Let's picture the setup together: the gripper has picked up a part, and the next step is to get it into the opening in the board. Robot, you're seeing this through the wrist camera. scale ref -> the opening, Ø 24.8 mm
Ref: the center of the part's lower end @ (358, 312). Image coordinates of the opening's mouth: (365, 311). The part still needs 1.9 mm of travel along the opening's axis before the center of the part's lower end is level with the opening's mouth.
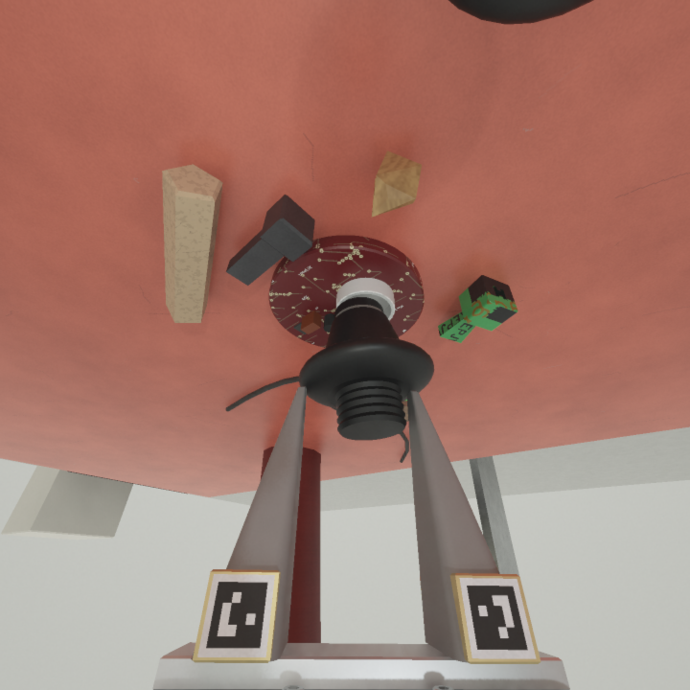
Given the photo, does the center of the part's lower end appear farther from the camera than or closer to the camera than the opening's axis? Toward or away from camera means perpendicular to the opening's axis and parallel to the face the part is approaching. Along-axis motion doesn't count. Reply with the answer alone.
Closer
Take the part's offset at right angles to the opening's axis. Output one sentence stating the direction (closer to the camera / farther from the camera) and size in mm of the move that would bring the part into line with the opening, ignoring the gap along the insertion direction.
Move it 2 mm farther from the camera.
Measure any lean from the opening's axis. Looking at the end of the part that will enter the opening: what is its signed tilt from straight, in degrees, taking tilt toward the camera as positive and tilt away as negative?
3°
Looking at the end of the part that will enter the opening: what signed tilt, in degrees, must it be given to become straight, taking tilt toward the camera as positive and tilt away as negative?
-3°
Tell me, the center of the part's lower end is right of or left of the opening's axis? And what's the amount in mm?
Left, 3 mm
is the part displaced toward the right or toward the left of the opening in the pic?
toward the left
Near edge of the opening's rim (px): (365, 294)
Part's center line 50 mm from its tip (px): (370, 413)
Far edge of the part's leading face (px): (358, 325)
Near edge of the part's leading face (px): (358, 297)
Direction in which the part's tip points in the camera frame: [-0.07, -0.84, 0.53]
